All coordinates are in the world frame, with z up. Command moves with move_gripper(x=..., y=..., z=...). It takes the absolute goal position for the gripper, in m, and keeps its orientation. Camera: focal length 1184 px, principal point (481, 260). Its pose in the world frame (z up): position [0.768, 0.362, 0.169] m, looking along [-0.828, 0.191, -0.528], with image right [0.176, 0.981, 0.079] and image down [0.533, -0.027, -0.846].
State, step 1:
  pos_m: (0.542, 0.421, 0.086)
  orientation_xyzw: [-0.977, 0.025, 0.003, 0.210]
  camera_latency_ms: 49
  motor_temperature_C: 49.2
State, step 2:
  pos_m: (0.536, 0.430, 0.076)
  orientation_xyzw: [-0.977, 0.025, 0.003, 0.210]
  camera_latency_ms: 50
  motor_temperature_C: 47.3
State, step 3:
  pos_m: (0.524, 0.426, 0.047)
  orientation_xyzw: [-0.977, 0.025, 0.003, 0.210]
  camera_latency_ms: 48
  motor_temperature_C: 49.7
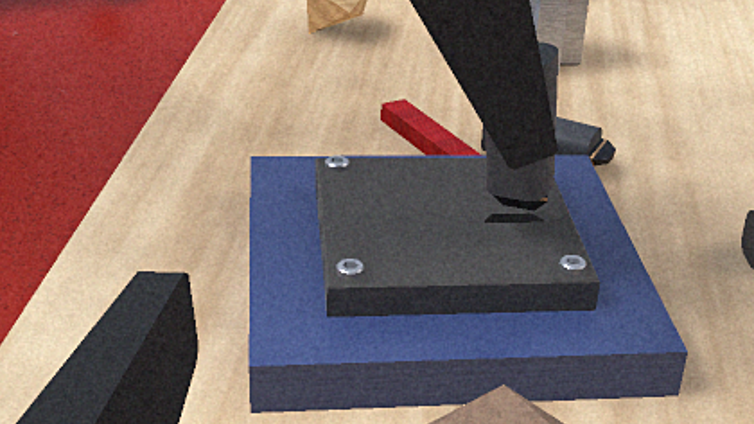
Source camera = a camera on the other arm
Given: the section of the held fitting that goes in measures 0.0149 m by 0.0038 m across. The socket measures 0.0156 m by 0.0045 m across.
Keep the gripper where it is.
move_gripper(x=0.524, y=0.426, z=0.047)
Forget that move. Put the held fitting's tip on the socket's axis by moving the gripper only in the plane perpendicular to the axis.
move_gripper(x=0.517, y=0.426, z=0.047)
